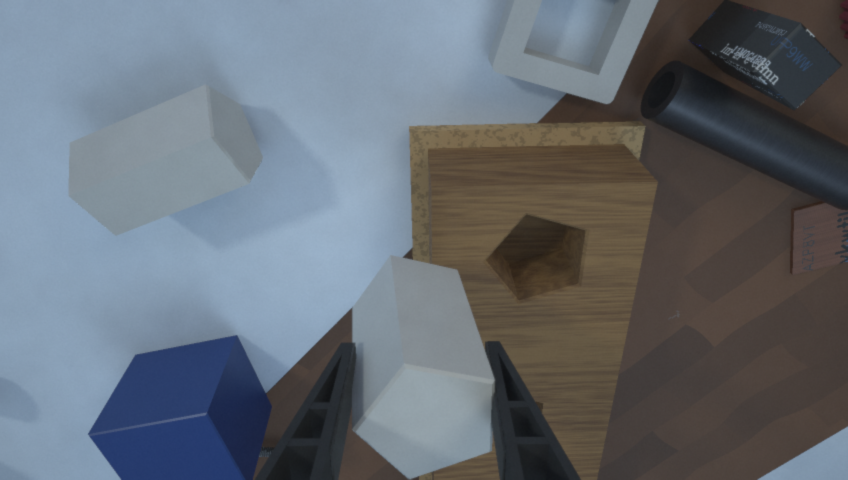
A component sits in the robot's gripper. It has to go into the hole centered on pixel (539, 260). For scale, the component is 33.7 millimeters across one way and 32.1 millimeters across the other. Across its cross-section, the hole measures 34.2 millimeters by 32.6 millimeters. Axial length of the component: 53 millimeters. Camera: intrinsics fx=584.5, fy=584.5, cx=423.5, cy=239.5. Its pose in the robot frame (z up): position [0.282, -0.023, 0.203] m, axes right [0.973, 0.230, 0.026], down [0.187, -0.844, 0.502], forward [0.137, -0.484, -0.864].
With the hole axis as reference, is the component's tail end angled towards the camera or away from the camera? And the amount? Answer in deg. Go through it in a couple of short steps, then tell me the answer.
Tip at [410, 301]
50 mm back along its center line: [429, 414]
If it were straight, that would be at [411, 429]
The difference has a component of 10.7 px towards the camera
At about 3.11 px/mm, that's 10.7 / 3.11 = 3.4 mm
Its tail end leans asin(3.4 / 50) = 4° that way, so its tip points away from the camera
Answer: towards, 4°
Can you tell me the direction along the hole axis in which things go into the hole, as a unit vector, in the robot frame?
[0.00, 0.00, -1.00]
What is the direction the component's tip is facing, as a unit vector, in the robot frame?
[-0.06, -0.10, -0.99]
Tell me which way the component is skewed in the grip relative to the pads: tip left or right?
left
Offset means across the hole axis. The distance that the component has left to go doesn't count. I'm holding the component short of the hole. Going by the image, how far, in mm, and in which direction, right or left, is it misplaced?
42.9 mm, left
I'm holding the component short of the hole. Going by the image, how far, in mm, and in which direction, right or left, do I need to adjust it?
42.9 mm, right
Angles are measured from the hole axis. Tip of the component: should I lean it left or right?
Right.
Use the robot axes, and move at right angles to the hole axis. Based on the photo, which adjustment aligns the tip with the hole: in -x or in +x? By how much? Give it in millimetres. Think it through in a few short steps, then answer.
Move right ≈ 42.9 mm, along [0.91, 0.42, 0.00]
Move away from the camera ≈ 6.9 mm, along [0.42, -0.91, 0.00]
x: 42.9 × 0.91 + 6.9 × 0.42 = 41.9 mm
Answer: +x, 41.9 mm
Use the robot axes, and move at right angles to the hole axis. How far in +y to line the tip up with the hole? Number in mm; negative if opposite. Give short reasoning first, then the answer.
Move right ≈ 42.9 mm, along [0.91, 0.42, 0.00]
Move away from the camera ≈ 6.9 mm, along [0.42, -0.91, 0.00]
y: 42.9 × 0.42 + 6.9 × -0.91 = 11.7 mm
Answer: 11.7
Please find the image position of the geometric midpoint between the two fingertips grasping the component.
[420, 358]
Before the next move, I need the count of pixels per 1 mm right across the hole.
3.0
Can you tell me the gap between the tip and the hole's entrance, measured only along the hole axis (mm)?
20.1 mm
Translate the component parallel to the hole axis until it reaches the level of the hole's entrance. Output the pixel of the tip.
[410, 266]
